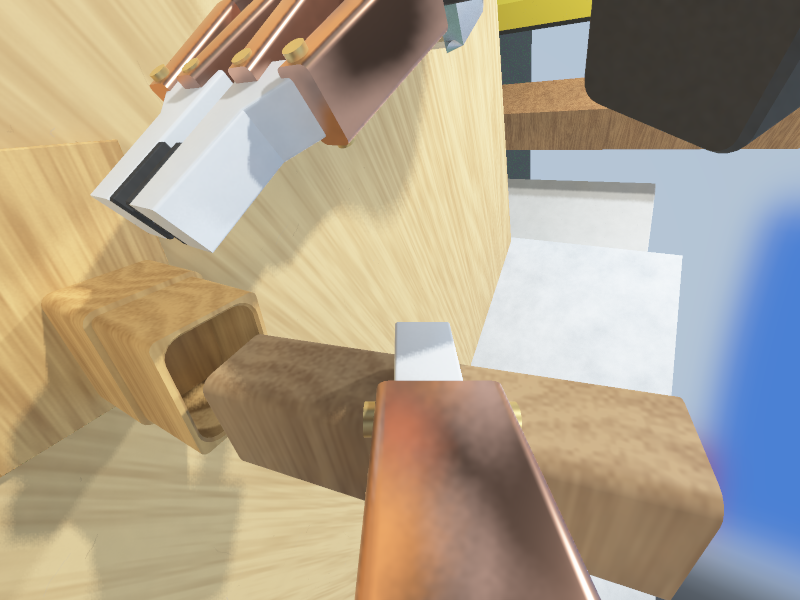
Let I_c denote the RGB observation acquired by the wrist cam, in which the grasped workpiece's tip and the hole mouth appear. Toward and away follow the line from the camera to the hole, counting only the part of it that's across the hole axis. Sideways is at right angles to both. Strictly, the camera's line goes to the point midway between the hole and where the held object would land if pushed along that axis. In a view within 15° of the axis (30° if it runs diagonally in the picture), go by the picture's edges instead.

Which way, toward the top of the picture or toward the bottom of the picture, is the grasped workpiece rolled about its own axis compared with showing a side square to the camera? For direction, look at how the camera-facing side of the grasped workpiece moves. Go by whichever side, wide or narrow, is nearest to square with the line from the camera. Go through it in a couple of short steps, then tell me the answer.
Across its tip, its midline runs from (223, 429) to (279, 369)
Square to the camera, that would run from (238, 439) to (268, 357)
So it's rolled about 35° toward the top of the picture
Final answer: up
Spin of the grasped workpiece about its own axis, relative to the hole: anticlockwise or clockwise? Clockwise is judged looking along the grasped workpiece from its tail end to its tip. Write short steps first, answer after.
Across its tip, its midline runs from (223, 429) to (279, 369)
Matched to the hole, that would run from (222, 428) to (279, 371)
So it's rolled about 3° anticlockwise
Final answer: anticlockwise
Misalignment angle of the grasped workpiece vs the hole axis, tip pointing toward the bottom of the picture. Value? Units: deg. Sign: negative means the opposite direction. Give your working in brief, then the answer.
Tip at (253, 396)
50 mm back along its center line: (398, 431)
If it were straight, that would be at (388, 459)
The difference has a component of 30.4 px toward the top of the picture
At about 4.13 px/mm, that's 30.4 / 4.13 = 7.4 mm
Its tail end leans asin(7.4 / 50) = 9° that way, so its tip points toward the bottom of the picture
Final answer: +9
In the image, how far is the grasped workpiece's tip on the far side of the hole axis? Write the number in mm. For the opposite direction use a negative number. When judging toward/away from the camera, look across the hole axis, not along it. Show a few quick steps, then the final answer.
Tip at (253, 396), hole at (229, 372)
Gap along the axis ≈ 11.1 mm
Pushed straight in, it lands at (231, 386)
Its miss has a component of 9.2 px further from the camera
Scale that way ≈ 2.33 px/mm
Offset = 9.2 / 2.33 = 3.9 mm
Final answer: +3.9
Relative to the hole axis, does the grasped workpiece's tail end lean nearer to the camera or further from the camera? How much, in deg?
further, 2 deg
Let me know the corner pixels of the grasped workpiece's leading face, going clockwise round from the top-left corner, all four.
(198, 385), (263, 328), (293, 405), (244, 466)
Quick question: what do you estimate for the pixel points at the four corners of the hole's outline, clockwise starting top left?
(159, 349), (250, 299), (277, 387), (207, 447)
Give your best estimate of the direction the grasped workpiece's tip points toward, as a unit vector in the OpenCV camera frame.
[-0.93, -0.08, 0.36]
